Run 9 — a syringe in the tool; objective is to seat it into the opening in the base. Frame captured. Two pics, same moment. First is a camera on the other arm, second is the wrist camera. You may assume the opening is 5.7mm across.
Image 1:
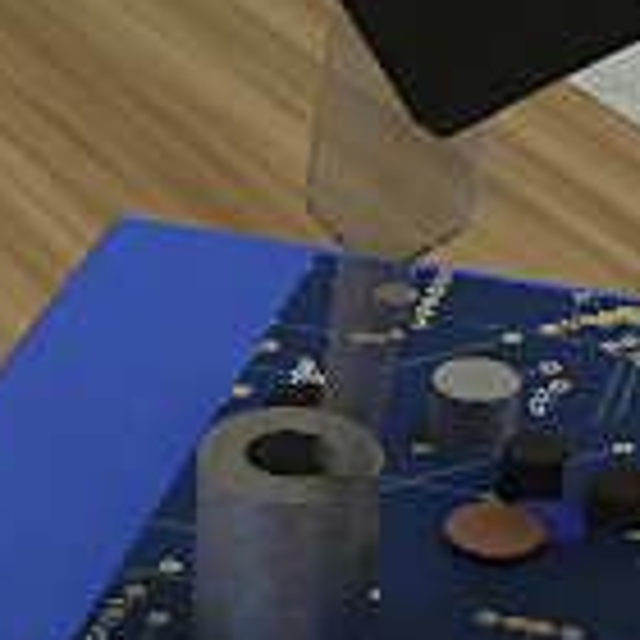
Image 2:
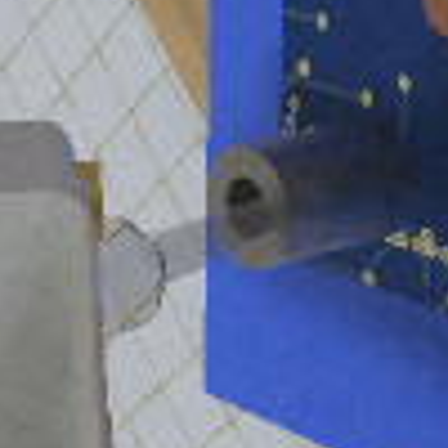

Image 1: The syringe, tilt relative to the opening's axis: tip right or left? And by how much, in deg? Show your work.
Tip at (343,458)
20 mm back along its center line: (392,171)
If it were straight, that would be at (364,158)
The difference has a component of 28.8 px right
At about 17.64 px/mm, that's 28.8 / 17.64 = 1.6 mm
Its rear end leans asin(1.6 / 20) = 5° that way, so its tip points left
Answer: left, 5°
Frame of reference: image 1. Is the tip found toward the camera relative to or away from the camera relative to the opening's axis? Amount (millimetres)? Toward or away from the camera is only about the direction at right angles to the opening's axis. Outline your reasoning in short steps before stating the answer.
Image 1: tip at (343,458), opening at (290,453)
Image 2: tip at (268,218), opening at (246,207)
Let g be the gap along the axis, d the offset away from image 1's camera, and s the offset to the right in image 1
s ≈ 3.3 mm
In image 1 it looks -0.2 mm out along the axis: 0.86 g + 0.51 d - 0.01 s = -0.2
In image 2 it looks 1.3 mm across the axis (down is positive): -0.99 d + 0.15 s = 1.3
Solving: g = 0.3 mm, d = -0.8 mm
Answer: toward, 0.8 mm
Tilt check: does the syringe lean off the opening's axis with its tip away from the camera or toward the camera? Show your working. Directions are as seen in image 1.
Tip at (343,458)
20 mm back along its center line: (392,171)
If it were straight, that would be at (364,158)
The difference has a component of 10.7 px toward the camera
At about 7.5 px/mm, that's 10.7 / 7.5 = 1.4 mm
Its rear end leans asin(1.4 / 20) = 4° that way, so its tip points away from the camera
Answer: away
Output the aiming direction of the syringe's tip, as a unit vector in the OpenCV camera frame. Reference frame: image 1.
[-0.06, 0.75, 0.66]
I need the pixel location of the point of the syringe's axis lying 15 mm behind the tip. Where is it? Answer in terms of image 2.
(148,262)
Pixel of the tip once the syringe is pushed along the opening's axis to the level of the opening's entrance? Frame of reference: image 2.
(271,217)
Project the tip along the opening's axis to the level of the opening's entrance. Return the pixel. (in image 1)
(342,463)
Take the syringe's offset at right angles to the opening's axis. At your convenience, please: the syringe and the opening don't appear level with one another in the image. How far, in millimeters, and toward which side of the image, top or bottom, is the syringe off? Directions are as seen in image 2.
Toward the bottom, 1.4 mm
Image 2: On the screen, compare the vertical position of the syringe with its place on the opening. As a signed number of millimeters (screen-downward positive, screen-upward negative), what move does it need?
-1.4 mm
